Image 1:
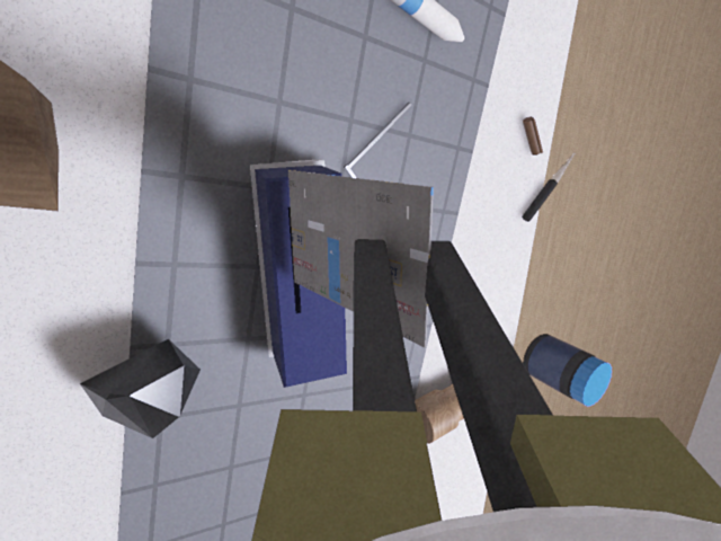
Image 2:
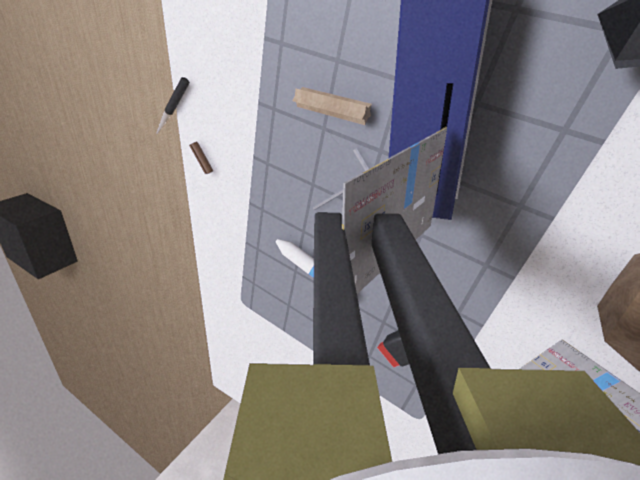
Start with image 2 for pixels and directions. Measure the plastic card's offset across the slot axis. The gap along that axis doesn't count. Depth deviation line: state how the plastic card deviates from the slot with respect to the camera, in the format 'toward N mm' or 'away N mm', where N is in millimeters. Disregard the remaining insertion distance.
away 18 mm
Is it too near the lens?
No
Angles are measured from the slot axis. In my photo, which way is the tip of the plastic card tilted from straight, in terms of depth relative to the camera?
Toward the camera
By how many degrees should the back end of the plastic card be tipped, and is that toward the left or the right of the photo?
19°, toward the right.
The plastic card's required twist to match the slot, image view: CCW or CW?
CCW
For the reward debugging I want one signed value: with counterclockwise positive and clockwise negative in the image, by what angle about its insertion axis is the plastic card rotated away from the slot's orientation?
-2°
